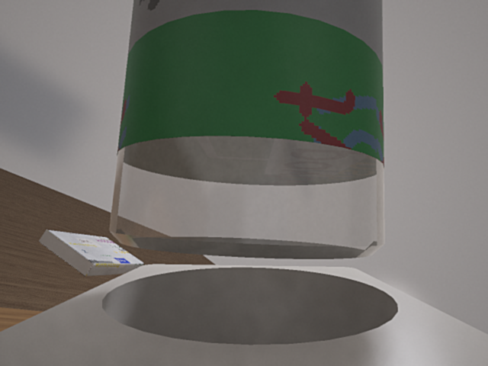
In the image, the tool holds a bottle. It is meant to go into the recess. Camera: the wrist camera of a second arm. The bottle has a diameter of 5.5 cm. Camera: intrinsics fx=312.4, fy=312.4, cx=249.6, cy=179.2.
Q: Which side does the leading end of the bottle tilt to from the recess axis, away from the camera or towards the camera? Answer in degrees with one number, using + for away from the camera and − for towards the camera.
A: -1
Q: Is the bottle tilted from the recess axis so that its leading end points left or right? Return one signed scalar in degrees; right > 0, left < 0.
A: -2
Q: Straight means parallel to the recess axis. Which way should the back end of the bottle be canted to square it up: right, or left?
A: It should be canted left.
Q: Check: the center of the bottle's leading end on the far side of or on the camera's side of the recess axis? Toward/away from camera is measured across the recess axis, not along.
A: Camera's side
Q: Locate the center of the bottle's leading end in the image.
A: (246, 244)
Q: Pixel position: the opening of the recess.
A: (249, 289)
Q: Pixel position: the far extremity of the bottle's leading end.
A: (247, 238)
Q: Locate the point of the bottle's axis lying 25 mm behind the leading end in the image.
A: (252, 132)
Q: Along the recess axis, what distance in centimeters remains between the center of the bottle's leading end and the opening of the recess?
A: 1.02 cm
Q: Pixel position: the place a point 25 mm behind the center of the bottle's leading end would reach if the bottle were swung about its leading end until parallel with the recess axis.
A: (248, 131)
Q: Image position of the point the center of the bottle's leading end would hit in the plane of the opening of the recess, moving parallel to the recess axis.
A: (245, 293)
